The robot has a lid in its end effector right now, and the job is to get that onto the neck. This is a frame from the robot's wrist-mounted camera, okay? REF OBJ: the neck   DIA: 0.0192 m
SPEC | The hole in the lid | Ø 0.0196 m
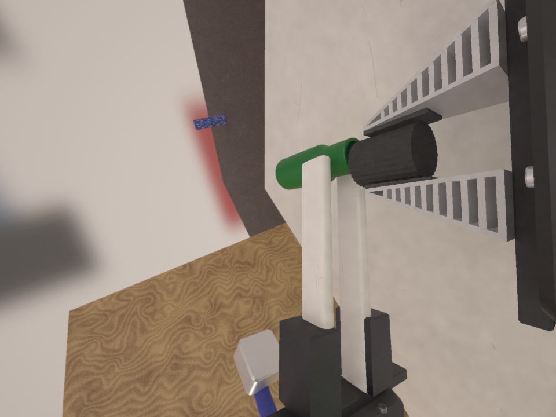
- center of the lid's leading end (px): [363, 164]
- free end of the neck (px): [355, 155]
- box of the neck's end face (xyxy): [343, 137, 366, 172]
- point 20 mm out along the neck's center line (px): [392, 144]
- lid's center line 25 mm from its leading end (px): [415, 152]
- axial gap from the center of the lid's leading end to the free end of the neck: 4.5 mm
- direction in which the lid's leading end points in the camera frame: [-0.54, 0.02, 0.84]
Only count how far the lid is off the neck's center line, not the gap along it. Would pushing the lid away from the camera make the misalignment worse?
No
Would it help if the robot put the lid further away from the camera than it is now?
Yes
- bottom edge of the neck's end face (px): [359, 172]
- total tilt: 0 deg
